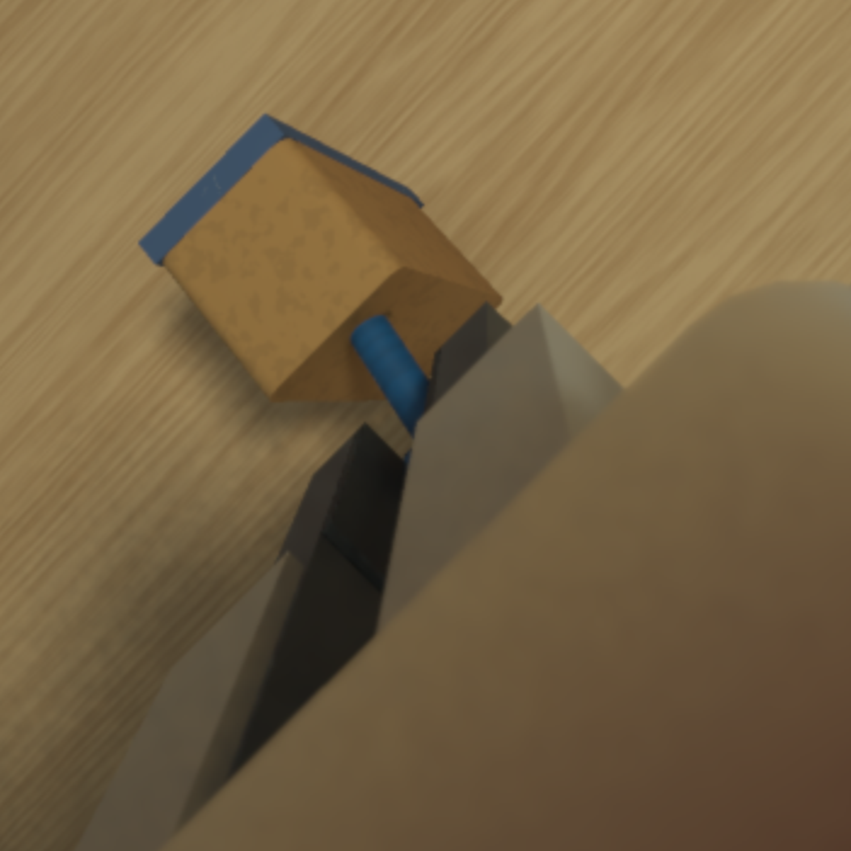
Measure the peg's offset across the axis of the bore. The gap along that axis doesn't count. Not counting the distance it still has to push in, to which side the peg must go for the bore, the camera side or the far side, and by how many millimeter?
To the far side, 8.0 mm.
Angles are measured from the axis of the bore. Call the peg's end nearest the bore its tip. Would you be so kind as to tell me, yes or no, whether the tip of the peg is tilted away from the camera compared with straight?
Yes
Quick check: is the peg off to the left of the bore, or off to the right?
It's off to the left.
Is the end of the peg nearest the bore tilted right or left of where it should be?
right
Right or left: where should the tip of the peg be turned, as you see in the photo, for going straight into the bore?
left
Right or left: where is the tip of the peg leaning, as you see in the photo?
right
